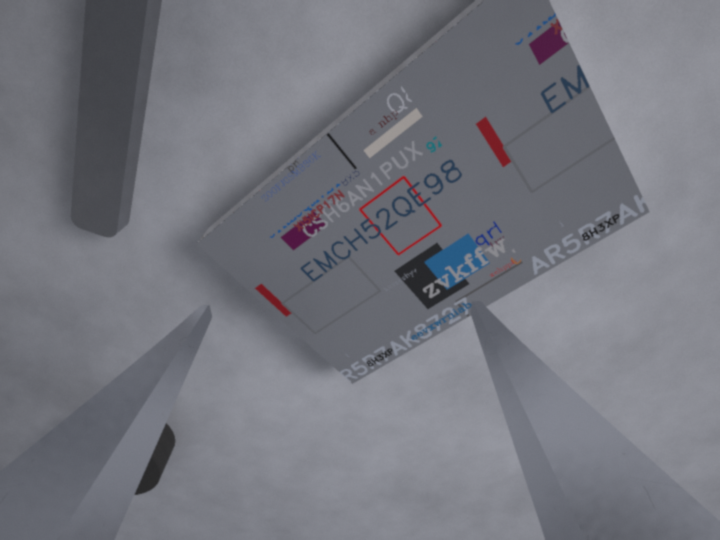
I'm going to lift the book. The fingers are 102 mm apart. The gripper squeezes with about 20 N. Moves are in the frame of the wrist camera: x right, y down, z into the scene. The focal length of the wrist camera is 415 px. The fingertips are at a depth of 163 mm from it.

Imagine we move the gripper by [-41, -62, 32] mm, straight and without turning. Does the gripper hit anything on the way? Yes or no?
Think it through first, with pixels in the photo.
Path of the gripper's tip: [340, 308] to [255, 168]
Height above the table: 88 mm to 29 mm
Nothing is in the way.
Answer: No

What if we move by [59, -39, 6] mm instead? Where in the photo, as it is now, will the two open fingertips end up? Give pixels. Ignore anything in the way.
[360, 214] and [612, 209]

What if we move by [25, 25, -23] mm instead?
[261, 391] and [565, 387]

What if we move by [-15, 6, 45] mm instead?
[214, 312] and [417, 309]
